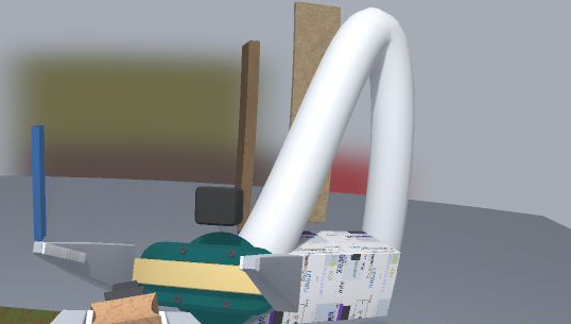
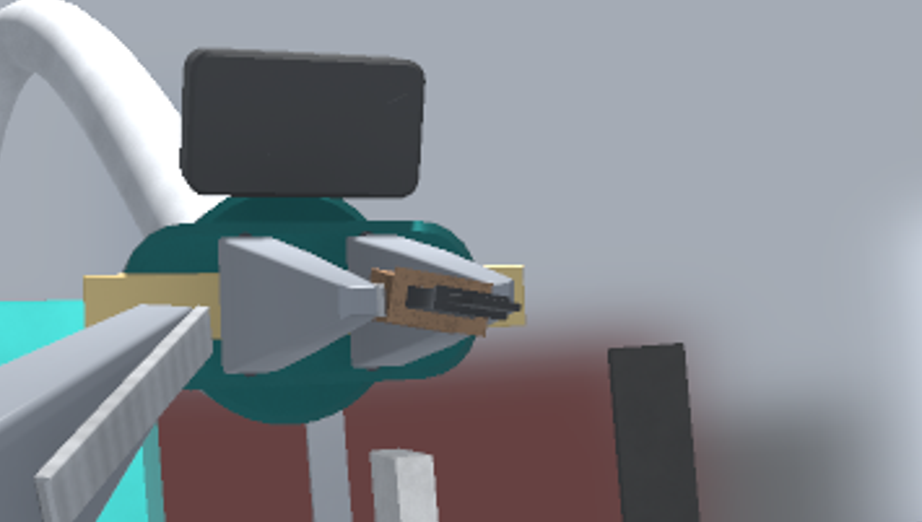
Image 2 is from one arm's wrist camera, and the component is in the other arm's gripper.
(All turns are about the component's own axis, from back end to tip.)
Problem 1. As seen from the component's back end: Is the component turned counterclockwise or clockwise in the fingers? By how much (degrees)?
counterclockwise, 11 deg
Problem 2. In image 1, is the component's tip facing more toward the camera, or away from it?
away
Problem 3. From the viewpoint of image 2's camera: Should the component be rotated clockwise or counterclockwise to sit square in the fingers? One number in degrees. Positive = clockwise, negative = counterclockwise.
-11
